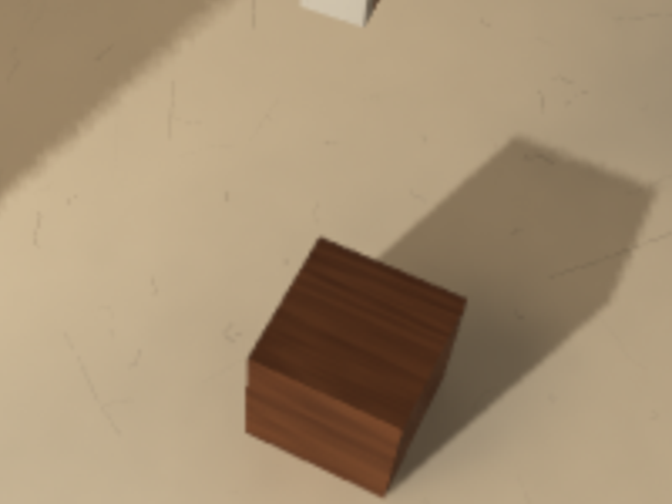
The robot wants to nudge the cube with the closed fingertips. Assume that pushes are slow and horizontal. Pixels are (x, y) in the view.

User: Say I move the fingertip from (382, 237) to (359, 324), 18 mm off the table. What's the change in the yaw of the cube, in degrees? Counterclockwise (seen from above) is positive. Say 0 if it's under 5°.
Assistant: 0
